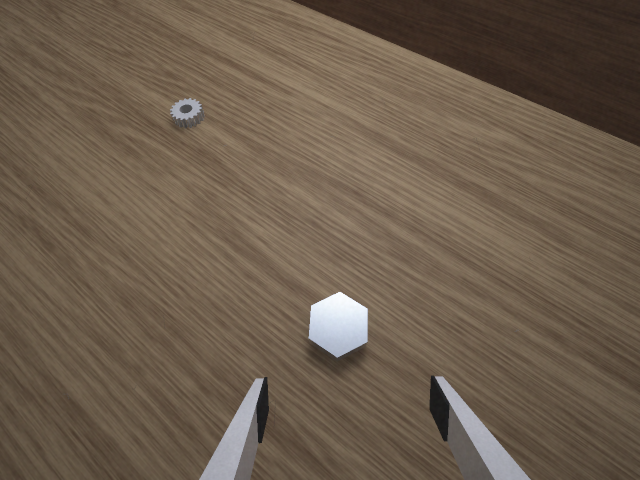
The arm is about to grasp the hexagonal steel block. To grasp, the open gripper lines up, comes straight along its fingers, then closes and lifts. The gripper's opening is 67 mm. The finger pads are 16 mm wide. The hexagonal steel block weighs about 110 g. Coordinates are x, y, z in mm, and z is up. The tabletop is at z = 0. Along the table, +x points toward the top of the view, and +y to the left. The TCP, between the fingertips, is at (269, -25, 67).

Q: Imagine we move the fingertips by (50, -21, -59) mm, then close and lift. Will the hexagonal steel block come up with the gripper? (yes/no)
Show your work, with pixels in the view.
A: Open fingertips: (320, 317) and (426, 316)
Their height above the table: 7 mm
Way in: a finger hits the hexagonal steel block at (320, 338).
Answer: no

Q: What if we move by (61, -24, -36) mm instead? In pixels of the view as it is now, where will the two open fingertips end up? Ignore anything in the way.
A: (325, 288) and (439, 286)

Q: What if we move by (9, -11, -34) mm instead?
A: (300, 381) and (431, 380)

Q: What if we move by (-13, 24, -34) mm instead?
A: (227, 430) and (365, 429)

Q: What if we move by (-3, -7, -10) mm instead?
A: (286, 404) and (440, 402)

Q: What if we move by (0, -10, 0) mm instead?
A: (291, 393) and (453, 392)
